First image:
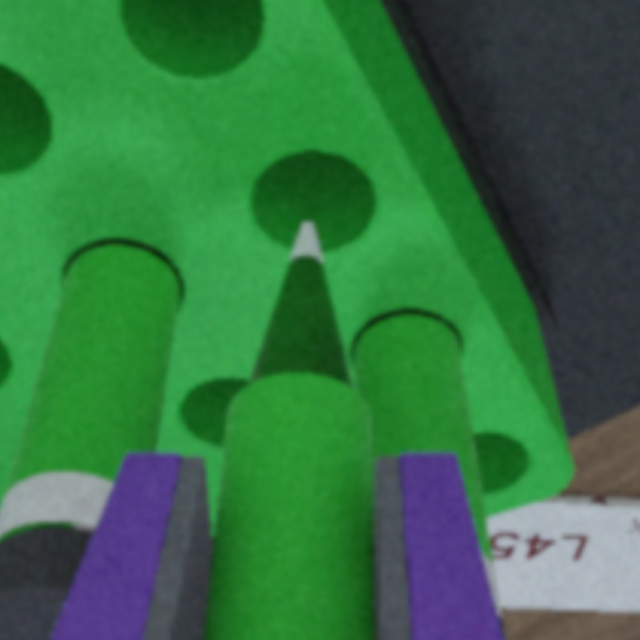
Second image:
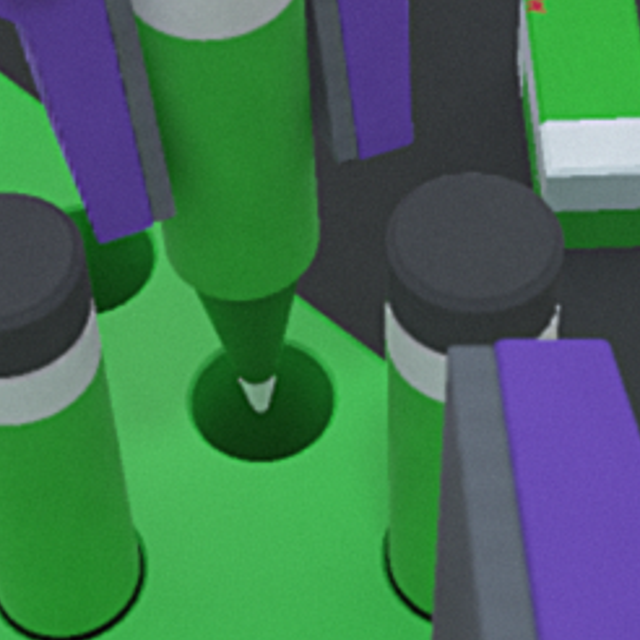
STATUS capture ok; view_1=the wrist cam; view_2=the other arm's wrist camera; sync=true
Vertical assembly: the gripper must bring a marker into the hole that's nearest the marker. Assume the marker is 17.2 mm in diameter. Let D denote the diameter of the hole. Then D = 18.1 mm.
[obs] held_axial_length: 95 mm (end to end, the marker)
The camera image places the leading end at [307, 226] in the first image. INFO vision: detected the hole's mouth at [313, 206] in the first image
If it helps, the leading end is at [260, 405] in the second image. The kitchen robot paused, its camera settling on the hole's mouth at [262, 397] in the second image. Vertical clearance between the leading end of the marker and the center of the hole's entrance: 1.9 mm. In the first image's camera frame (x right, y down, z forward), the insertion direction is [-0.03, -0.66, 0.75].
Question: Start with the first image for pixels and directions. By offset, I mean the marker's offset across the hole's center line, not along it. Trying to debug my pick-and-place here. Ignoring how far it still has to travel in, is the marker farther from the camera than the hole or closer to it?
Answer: Farther
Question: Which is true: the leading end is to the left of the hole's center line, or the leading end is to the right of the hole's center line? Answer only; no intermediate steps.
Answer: left
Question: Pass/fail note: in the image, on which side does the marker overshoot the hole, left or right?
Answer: Left
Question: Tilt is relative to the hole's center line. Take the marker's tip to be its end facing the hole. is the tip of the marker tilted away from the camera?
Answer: no
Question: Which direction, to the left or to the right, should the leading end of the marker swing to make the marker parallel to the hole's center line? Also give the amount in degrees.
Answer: 2 degrees left
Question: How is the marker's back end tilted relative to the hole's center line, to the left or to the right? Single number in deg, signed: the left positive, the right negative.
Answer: +2
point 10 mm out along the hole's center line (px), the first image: [313, 249]
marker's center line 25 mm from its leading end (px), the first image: [302, 352]
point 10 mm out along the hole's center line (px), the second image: [258, 350]
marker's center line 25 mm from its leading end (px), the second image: [247, 291]
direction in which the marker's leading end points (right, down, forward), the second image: [0.06, 0.65, 0.76]
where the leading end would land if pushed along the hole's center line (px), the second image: [261, 414]
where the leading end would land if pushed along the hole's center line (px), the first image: [307, 218]
